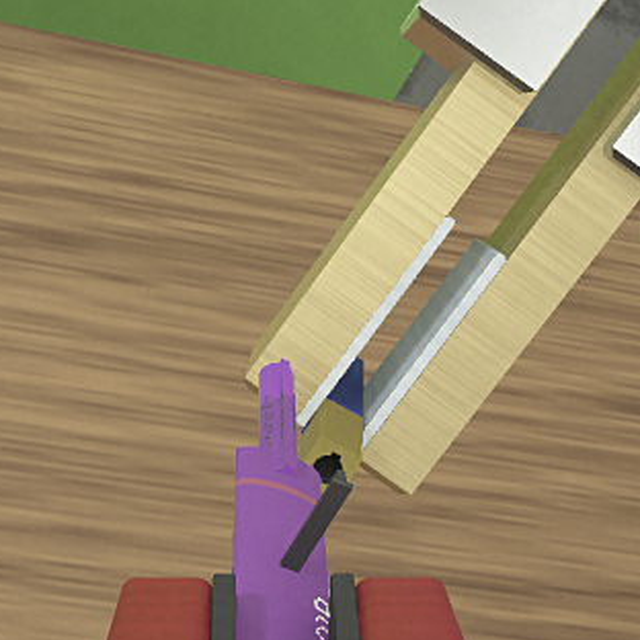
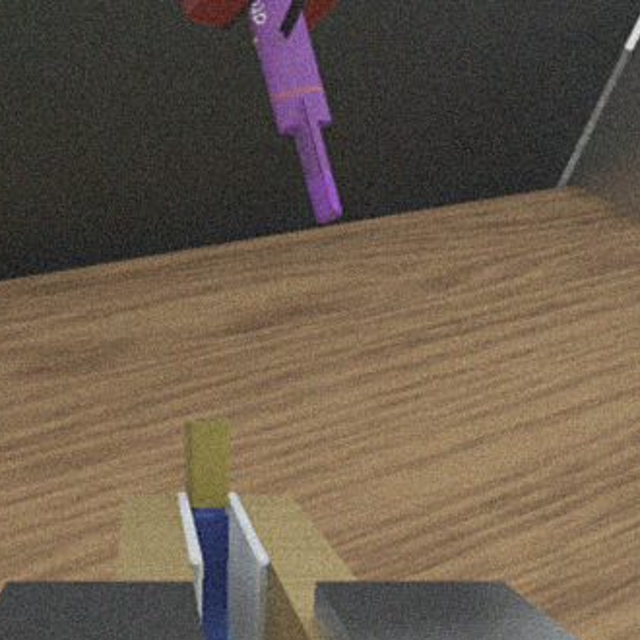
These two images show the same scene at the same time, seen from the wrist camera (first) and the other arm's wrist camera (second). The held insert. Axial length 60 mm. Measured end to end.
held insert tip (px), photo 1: [276, 376]
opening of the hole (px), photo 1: [327, 469]
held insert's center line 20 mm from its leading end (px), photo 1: [279, 506]
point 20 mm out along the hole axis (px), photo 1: [321, 537]
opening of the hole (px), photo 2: [206, 420]
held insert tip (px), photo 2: [329, 217]
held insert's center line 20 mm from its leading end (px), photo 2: [295, 91]
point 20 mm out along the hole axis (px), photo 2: [207, 306]
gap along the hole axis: 31 mm
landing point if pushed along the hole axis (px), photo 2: [324, 423]
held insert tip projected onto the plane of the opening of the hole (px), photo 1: [296, 302]
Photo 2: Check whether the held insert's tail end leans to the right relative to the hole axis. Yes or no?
no
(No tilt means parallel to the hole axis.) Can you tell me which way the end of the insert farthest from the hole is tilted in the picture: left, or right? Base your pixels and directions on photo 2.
Left
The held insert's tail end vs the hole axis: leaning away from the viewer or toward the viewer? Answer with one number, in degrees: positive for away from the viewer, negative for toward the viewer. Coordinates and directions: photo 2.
8
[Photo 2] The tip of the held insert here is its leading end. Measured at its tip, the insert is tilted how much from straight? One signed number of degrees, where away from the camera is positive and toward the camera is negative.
-8°
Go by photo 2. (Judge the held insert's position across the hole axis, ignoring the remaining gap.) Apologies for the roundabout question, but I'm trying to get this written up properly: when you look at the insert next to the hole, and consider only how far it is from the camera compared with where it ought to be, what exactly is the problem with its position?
It's too close to the camera
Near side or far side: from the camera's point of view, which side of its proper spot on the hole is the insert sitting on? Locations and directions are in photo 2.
Near side
